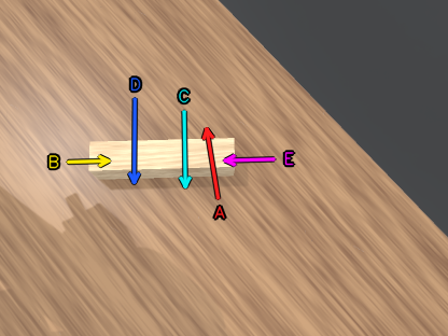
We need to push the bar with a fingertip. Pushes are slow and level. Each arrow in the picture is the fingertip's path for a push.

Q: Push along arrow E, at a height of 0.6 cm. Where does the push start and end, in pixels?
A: From [273, 159] to [225, 160]

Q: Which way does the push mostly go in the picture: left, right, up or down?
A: left

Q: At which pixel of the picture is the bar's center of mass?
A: [164, 159]

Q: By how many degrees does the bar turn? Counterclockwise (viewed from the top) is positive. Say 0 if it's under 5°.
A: 0
